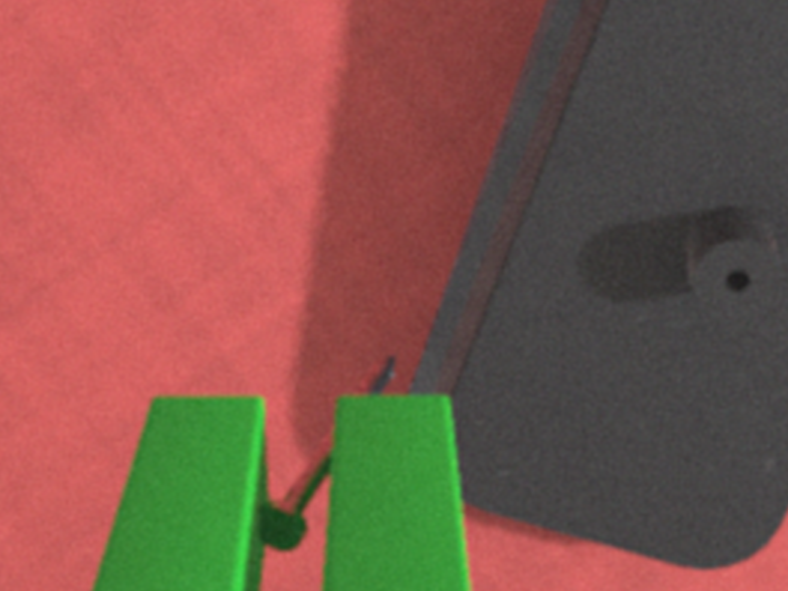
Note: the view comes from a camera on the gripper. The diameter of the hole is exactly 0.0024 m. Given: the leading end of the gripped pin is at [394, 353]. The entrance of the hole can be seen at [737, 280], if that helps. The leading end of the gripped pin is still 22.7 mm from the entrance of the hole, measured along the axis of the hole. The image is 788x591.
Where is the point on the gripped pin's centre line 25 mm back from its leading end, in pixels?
[286, 516]

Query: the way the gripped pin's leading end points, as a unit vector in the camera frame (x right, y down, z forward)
[0.31, -0.53, 0.79]

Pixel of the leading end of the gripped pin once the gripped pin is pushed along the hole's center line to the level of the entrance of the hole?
[399, 235]

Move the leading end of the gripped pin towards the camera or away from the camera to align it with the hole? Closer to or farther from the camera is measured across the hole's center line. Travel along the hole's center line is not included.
away

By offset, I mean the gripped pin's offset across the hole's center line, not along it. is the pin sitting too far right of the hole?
no

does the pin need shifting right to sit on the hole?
yes

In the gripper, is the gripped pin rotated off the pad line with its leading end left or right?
right

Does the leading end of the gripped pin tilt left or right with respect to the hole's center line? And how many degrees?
right, 18 deg
